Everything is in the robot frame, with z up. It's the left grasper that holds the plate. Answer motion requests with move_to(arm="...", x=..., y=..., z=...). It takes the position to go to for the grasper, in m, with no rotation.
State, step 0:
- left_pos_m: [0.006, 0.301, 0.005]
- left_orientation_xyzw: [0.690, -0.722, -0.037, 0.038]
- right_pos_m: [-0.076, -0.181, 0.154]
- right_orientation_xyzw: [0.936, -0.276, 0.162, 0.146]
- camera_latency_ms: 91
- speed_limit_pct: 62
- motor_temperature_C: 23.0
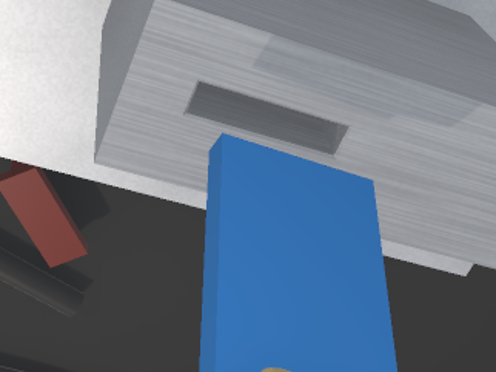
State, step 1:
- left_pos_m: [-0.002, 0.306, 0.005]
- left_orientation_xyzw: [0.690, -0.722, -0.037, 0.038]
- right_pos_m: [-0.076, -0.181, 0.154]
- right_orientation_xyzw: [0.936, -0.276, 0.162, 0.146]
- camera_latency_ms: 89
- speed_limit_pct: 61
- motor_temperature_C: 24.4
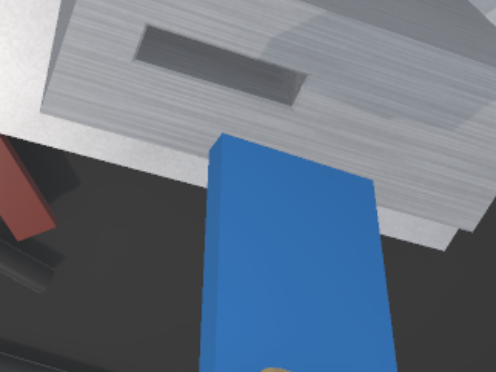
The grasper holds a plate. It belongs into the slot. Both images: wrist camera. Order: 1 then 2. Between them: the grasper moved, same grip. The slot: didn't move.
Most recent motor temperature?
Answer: 24.4 C
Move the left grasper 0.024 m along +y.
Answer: move_to(arm="left", x=-0.002, y=0.330, z=0.005)
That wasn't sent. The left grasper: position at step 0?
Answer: [0.006, 0.301, 0.005]
